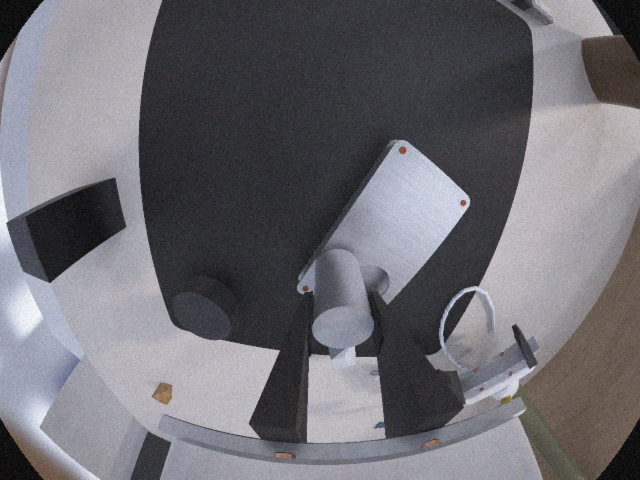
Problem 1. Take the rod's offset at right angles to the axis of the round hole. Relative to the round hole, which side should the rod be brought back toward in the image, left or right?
Right

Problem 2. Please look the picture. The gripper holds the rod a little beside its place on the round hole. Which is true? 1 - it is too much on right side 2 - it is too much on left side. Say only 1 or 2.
2

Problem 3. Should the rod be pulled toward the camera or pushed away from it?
pushed
